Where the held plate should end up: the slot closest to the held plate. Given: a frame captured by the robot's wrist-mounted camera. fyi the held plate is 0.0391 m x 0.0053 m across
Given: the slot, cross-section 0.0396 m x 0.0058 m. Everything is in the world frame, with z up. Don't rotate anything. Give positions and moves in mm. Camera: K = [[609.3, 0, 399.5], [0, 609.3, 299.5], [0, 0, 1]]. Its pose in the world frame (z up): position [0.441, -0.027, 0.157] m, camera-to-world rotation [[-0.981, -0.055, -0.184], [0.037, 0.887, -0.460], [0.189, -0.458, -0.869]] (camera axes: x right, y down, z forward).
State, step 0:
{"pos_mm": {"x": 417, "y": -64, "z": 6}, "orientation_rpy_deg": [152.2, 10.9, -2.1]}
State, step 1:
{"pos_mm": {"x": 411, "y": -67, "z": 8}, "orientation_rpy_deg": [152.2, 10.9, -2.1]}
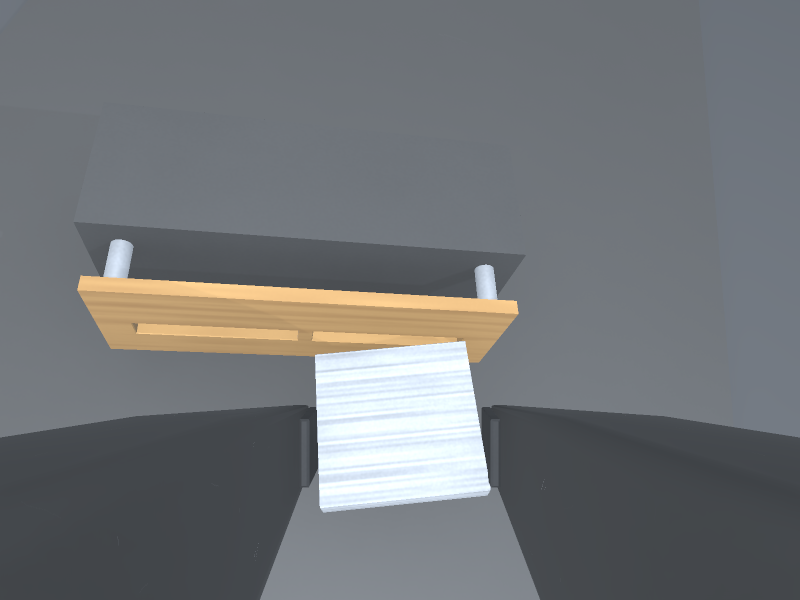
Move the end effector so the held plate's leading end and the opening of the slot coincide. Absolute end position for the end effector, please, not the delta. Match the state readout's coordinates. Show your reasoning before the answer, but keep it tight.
Now at {"x": 411, "y": -67, "z": 8}
Move by {"x": 1, "y": -3, "z": 1}
x: 411 + 1 = 412
y: -67 - 3 = -70
z: 8 + 1 = 9
Answer: {"x": 412, "y": -70, "z": 9}
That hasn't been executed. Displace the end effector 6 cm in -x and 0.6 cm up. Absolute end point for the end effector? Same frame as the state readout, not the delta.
{"x": 351, "y": -67, "z": 14}
